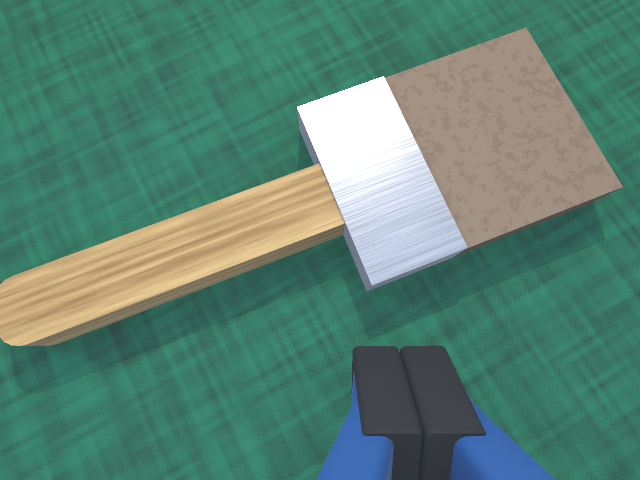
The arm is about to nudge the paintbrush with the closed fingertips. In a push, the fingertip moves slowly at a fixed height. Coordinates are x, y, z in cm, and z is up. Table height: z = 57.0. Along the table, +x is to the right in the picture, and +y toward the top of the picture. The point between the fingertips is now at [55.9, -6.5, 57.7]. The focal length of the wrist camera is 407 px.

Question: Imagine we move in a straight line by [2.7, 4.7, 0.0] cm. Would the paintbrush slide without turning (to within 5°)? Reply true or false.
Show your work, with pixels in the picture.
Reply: The push goes from [397, 377] to [489, 196].
In the picture, it goes mostly up.
The center of mass is at [355, 190].
The push's line passes right of the center of mass.
Pushing up, right of the center of mass, turns it counterclockwise.
Answer: false
